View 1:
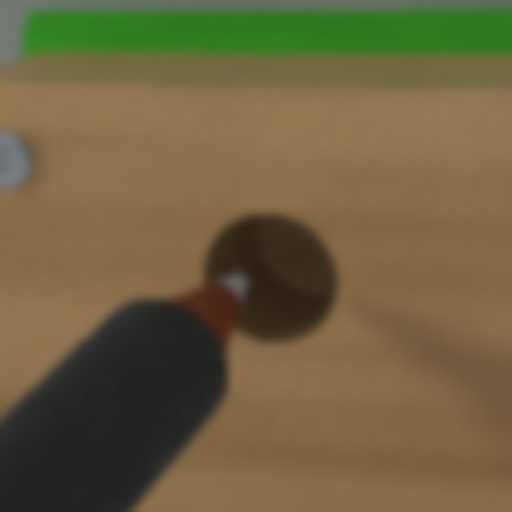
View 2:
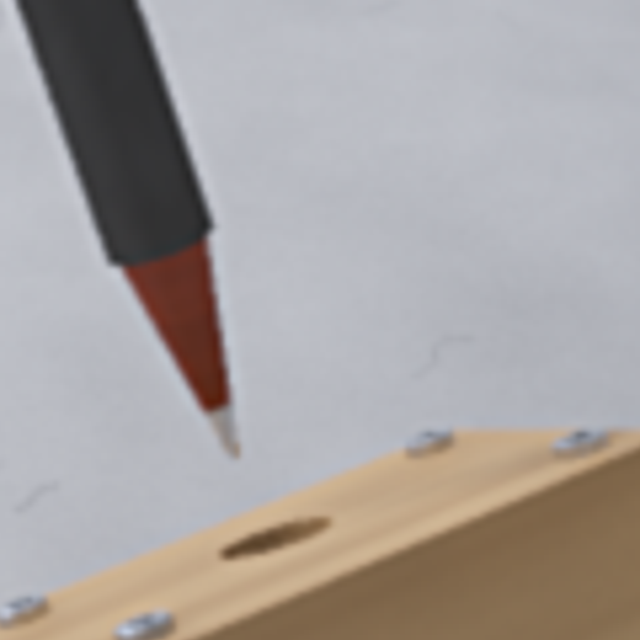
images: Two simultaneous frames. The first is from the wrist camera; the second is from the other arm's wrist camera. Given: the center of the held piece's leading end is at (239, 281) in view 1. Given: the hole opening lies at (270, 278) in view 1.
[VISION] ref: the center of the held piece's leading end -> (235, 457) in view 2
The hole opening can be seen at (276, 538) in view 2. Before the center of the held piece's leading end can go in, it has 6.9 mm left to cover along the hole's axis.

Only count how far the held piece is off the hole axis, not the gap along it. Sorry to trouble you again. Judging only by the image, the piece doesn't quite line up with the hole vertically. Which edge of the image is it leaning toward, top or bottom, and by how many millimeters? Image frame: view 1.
Top, 1 mm
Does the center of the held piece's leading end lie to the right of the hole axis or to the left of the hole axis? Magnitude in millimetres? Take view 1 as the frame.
left, 1 mm
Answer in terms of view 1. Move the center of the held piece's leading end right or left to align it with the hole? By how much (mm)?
right, 1 mm
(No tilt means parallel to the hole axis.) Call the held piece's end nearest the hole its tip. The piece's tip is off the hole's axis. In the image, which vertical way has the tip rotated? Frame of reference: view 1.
Up
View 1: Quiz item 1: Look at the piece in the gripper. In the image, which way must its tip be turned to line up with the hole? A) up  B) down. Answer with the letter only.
B
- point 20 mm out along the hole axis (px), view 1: (218, 325)
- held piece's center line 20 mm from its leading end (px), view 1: (150, 375)
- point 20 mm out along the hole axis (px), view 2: (199, 289)
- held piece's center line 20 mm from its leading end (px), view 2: (151, 216)
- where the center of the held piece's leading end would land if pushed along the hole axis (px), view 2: (261, 541)
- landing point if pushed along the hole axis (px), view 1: (255, 266)
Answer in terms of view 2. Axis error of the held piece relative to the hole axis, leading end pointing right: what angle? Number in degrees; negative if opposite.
1.7
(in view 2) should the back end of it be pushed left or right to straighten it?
right
